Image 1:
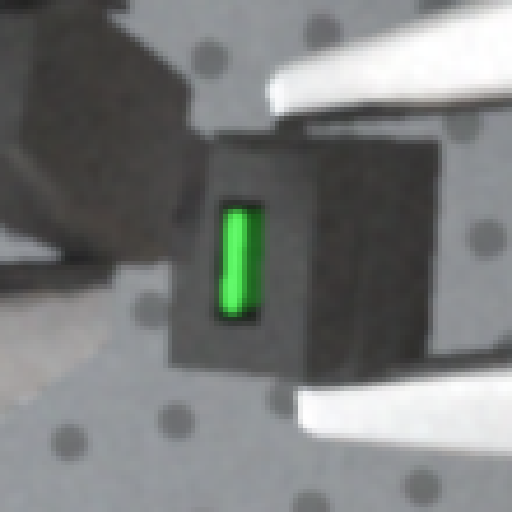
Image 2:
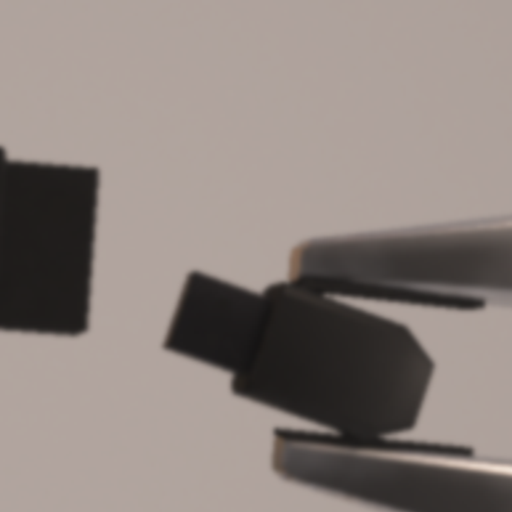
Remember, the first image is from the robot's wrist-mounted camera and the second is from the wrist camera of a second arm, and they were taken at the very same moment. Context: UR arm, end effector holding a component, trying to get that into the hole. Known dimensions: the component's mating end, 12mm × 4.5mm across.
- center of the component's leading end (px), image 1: (182, 200)
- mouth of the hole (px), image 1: (239, 262)
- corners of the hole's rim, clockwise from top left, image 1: (217, 197), (266, 200), (260, 327), (212, 323)
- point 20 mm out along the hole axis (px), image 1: (157, 276)
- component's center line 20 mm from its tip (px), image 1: (90, 144)
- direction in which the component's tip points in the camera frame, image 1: [0.30, 0.17, 0.94]
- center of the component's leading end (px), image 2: (177, 309)
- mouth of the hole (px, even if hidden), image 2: (88, 256)
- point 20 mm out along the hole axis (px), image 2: (224, 267)
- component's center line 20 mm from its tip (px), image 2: (305, 355)
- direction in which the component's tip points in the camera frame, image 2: [-0.94, -0.34, -0.04]
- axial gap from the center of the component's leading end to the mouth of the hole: 13.6 mm
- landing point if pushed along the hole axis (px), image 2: (84, 301)
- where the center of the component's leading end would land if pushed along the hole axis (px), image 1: (236, 196)
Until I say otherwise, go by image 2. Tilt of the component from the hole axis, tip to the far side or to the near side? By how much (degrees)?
far side, 1°
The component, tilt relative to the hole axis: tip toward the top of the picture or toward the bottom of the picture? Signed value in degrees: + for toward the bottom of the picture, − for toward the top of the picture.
-15
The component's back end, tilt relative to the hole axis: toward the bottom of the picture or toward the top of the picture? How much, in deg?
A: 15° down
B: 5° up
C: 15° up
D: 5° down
A
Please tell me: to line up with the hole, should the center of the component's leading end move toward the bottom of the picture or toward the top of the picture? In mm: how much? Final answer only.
up, 6.6 mm
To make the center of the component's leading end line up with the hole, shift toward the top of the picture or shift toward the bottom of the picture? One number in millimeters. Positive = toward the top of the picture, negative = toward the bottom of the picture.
6.6
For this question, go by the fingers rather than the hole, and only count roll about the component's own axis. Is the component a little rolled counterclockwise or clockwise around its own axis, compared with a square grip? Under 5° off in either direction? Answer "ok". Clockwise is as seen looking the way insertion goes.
ok
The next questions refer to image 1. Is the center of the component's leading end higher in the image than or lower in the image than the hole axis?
higher
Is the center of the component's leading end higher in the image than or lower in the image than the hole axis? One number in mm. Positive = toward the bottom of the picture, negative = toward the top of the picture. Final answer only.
-6.6
